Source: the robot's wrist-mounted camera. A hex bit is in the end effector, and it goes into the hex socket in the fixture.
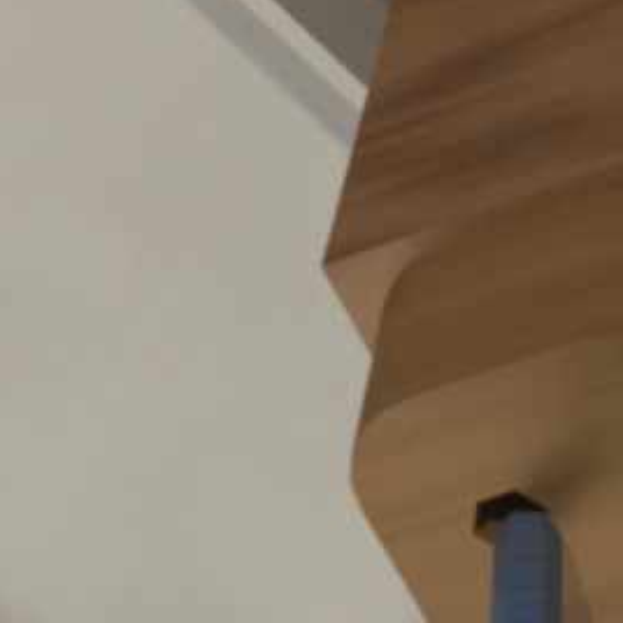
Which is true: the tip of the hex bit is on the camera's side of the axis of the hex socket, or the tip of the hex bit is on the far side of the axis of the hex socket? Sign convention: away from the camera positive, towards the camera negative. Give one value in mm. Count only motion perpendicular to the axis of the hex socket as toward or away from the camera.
-0.6
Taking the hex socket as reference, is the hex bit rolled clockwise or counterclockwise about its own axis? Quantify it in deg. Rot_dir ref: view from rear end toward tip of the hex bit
22° clockwise
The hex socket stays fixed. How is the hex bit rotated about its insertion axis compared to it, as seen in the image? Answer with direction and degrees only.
clockwise 22 degrees
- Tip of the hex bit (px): (528, 533)
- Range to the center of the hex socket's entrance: 12.6 cm
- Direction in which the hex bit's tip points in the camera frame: [-0.06, -0.42, 0.91]
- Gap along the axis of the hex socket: 1.5 mm
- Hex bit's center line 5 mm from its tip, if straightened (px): (522, 596)
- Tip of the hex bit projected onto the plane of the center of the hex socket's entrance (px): (530, 515)
